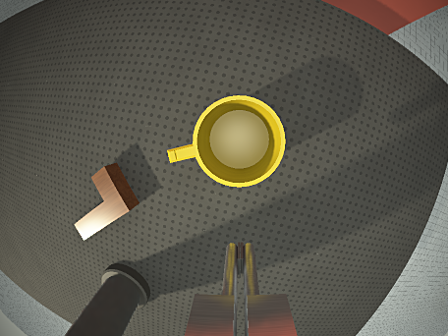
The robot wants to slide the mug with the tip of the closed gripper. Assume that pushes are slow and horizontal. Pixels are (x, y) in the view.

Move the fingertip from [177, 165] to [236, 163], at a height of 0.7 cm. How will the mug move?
It slides, and turns counterclockwise by about 20° (seen from above).
